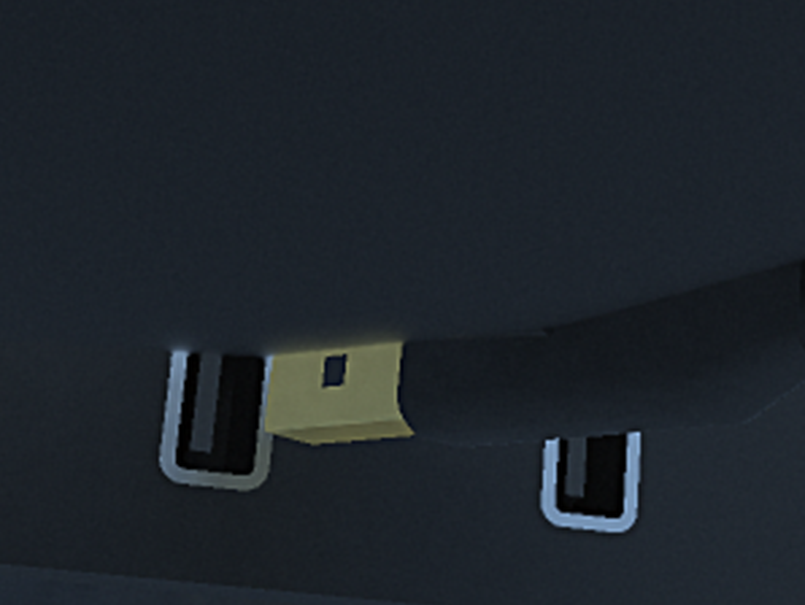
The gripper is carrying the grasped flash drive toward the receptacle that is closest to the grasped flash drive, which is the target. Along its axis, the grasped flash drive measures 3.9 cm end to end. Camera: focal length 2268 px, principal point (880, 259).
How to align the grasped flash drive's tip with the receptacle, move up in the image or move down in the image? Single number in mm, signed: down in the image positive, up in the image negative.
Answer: -0.8
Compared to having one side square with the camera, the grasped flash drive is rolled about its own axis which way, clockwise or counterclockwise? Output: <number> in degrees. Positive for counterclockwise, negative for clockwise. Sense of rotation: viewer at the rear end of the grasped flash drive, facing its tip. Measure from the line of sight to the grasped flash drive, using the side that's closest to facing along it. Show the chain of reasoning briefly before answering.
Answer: Across its tip, its midline runs from (287, 438) to (308, 253)
Square to the camera, that would run from (309, 439) to (287, 250)
So it's rolled about 18° clockwise
Answer: -18
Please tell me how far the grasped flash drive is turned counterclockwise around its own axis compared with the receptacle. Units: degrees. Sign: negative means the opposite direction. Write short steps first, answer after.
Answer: Across its tip, its midline runs from (287, 438) to (308, 253)
Matched to the receptacle, that would run from (286, 438) to (310, 253)
So it's rolled about 1° counterclockwise
Answer: 1
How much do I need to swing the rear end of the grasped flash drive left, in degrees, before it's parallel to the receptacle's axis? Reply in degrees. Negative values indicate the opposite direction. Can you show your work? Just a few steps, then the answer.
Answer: Tip at (298, 344)
30 mm back along its center line: (685, 297)
If it were straight, that would be at (426, 195)
The difference has a component of 292.0 px right
At about 17.97 px/mm, that's 292.0 / 17.97 = 16.2 mm
Its rear end leans asin(16.2 / 30) = 33° that way, so its tip points left
Answer: 33
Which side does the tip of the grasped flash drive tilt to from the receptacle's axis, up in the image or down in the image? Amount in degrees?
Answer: 4° up
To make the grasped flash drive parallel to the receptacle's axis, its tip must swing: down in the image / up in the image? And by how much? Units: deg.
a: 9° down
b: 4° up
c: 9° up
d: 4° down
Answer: d
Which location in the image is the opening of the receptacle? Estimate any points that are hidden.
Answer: (224, 381)
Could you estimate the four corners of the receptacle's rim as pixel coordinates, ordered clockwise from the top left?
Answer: (195, 286), (272, 297), (253, 477), (173, 468)
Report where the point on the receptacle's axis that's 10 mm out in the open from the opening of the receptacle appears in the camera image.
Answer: (254, 343)
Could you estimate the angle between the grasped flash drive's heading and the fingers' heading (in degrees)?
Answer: 60
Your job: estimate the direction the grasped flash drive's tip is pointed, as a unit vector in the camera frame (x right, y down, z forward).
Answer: [-0.85, 0.11, 0.51]
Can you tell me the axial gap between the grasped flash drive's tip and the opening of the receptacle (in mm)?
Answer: 13.5
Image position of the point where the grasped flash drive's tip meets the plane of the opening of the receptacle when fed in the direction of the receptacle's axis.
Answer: (254, 396)
